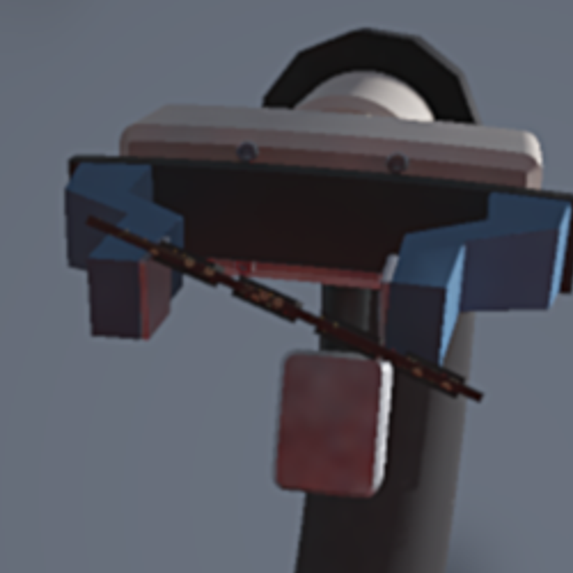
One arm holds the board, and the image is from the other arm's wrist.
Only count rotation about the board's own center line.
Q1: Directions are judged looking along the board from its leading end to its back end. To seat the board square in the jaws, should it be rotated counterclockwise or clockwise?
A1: Counterclockwise
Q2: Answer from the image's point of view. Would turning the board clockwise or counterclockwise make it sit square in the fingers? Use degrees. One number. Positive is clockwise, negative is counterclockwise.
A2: -19
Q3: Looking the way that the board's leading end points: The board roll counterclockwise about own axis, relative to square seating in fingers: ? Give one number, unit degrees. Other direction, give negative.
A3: +19
